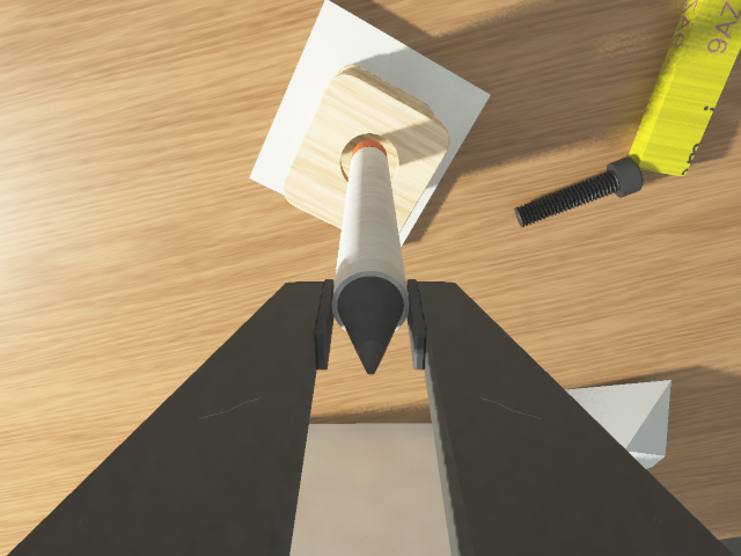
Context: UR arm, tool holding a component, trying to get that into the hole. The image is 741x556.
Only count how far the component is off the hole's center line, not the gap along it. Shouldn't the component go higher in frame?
No
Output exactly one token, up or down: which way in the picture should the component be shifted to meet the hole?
down
